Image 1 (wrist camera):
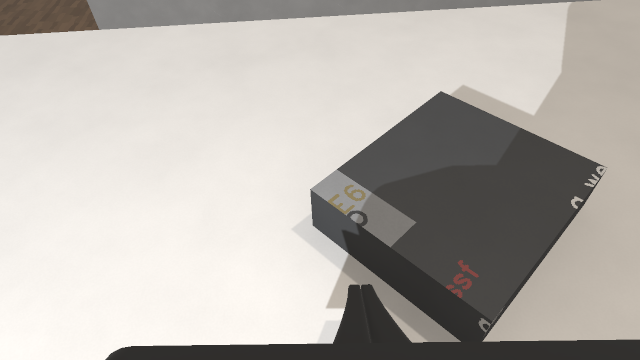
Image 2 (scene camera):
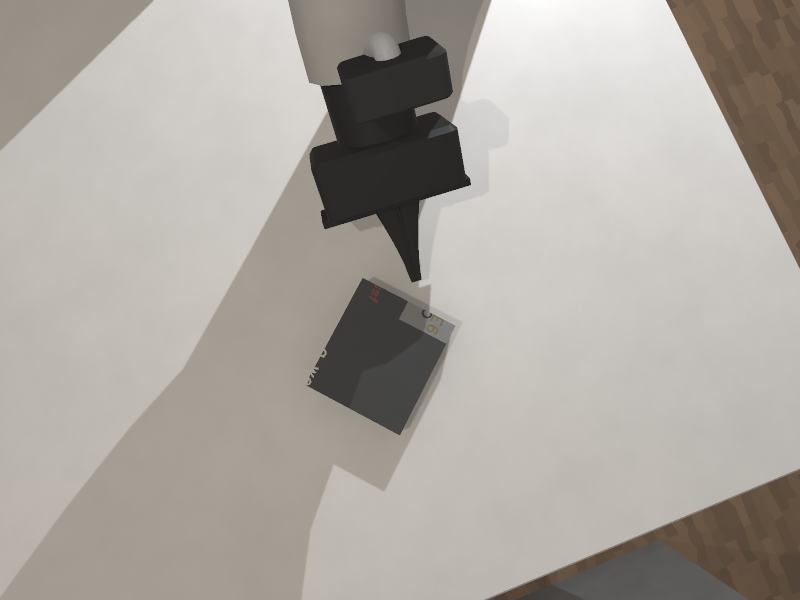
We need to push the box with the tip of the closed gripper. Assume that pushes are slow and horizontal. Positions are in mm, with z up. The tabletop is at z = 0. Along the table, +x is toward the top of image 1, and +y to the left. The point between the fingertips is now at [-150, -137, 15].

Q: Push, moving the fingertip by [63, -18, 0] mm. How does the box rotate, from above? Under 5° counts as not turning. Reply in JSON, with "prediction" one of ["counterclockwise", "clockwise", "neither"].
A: {"prediction": "clockwise"}

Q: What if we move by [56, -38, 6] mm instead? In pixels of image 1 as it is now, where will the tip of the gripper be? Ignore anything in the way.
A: [441, 176]

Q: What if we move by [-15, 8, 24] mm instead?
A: [337, 317]

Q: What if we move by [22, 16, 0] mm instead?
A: [315, 254]
